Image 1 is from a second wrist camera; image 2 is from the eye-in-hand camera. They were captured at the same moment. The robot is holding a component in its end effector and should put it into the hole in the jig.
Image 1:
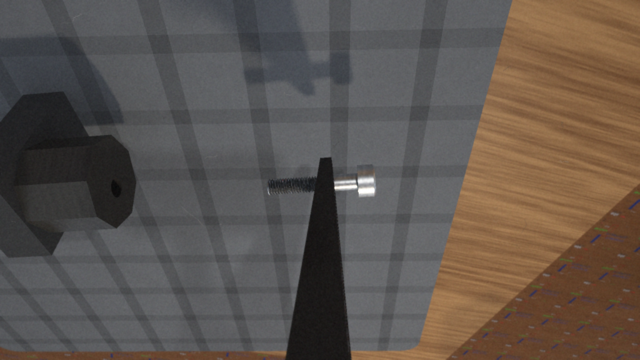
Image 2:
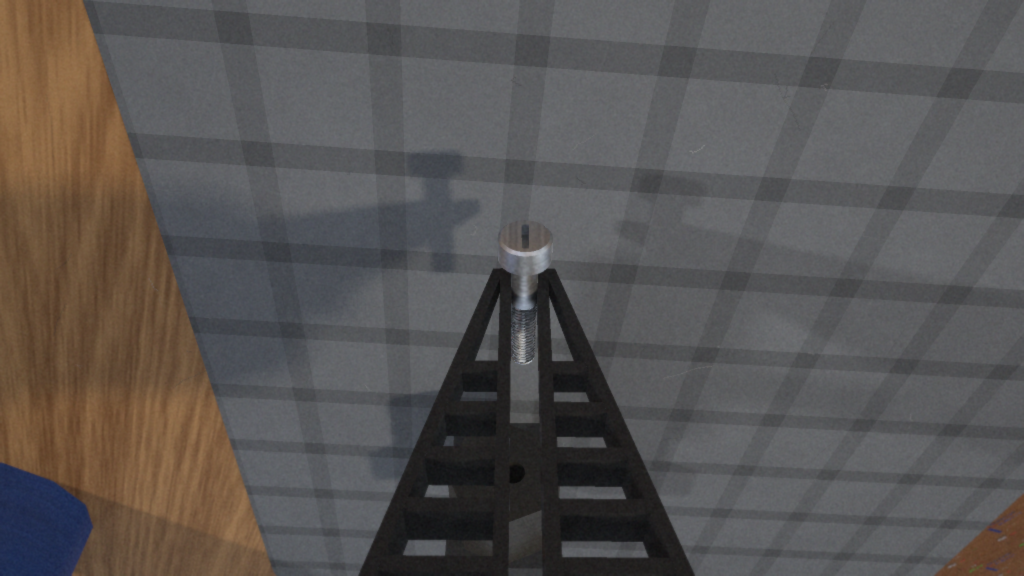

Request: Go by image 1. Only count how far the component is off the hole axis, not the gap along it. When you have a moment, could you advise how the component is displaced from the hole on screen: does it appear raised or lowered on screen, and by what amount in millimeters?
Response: Lowered, 3.5 mm
